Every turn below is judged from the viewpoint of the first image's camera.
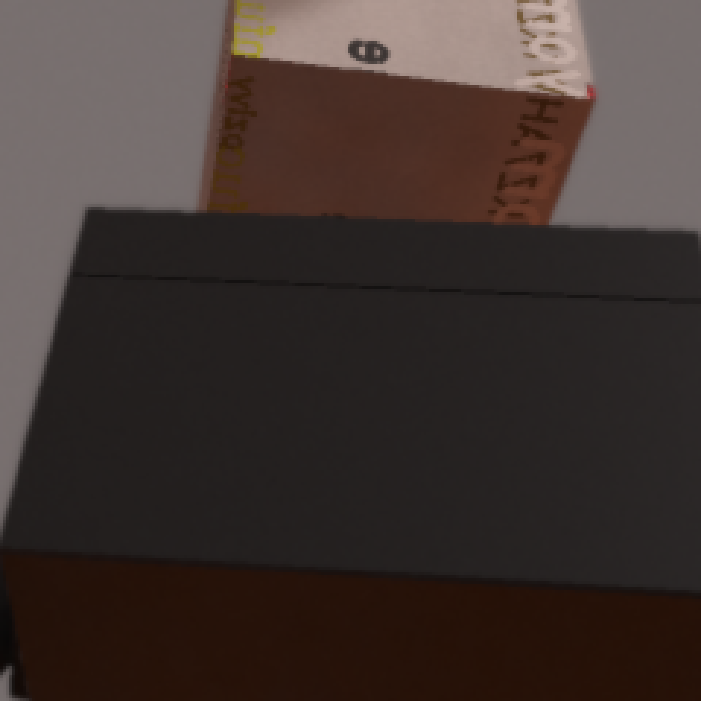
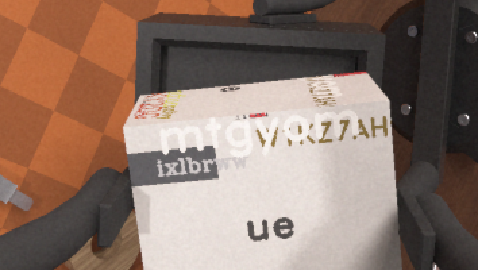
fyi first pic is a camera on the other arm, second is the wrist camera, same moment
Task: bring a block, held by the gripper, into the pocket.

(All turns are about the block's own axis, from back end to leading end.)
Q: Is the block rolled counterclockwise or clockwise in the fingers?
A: clockwise
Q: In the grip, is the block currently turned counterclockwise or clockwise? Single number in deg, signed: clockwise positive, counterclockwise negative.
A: 9
